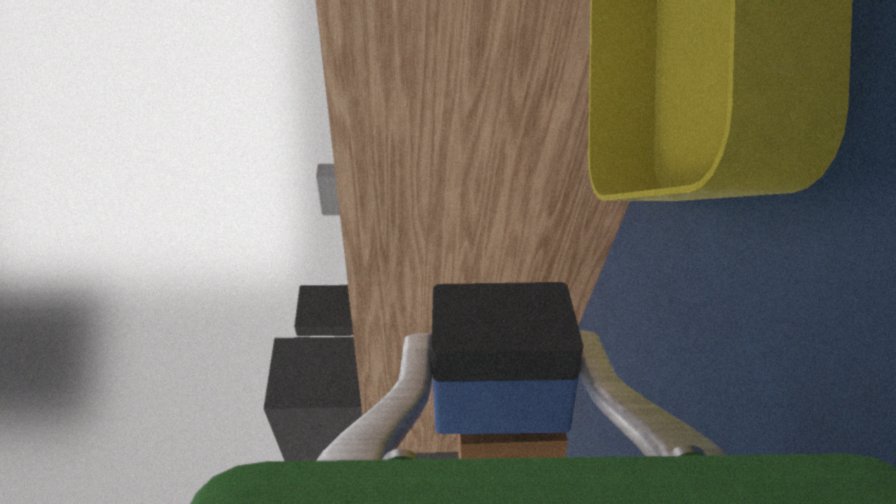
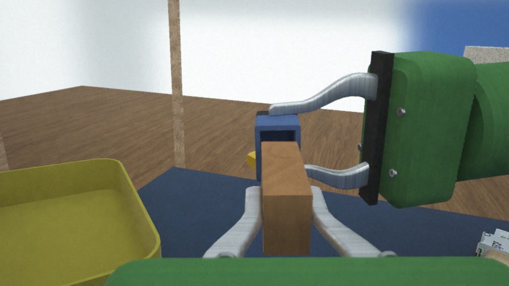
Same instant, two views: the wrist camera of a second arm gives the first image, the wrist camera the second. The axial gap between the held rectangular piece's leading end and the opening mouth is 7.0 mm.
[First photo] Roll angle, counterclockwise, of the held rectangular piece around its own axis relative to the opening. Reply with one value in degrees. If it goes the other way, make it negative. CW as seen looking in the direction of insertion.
-1

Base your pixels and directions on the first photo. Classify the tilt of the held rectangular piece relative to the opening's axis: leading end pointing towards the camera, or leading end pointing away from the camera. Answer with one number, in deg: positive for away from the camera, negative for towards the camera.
2

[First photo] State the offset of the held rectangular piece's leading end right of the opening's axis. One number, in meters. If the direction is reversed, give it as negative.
0.0027

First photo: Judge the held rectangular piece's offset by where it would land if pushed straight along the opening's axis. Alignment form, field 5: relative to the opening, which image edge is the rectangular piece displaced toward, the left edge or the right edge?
Right edge
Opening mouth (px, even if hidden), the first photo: [499, 395]
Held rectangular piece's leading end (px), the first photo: [510, 415]
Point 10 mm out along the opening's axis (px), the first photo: [498, 422]
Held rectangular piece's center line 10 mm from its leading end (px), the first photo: [508, 442]
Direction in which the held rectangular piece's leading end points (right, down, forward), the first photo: [-0.02, -0.84, -0.54]
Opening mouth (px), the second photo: [277, 154]
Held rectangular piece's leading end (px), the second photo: [278, 165]
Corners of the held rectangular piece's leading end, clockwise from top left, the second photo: [261, 141], [296, 141], [295, 188], [261, 188]
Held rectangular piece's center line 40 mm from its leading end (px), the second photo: [285, 213]
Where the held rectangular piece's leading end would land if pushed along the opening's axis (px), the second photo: [278, 159]
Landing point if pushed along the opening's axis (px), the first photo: [511, 395]
